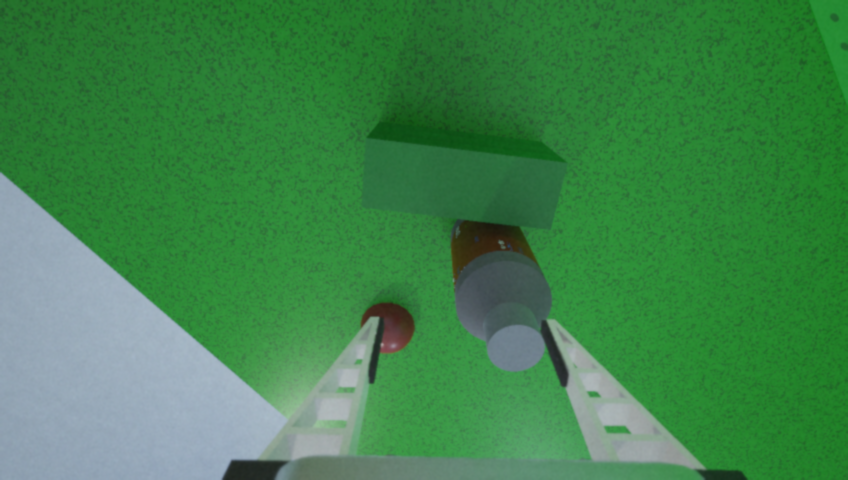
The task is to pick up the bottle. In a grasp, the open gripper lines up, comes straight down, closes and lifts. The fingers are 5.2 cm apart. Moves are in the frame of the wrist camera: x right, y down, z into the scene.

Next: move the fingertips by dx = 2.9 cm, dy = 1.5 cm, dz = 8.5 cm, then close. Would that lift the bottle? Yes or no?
Yes

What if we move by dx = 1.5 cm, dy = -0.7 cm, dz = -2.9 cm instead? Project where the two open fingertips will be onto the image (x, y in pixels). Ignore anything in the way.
(429, 318) and (627, 320)

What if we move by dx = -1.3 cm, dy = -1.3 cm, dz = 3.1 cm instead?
(360, 277) and (488, 278)
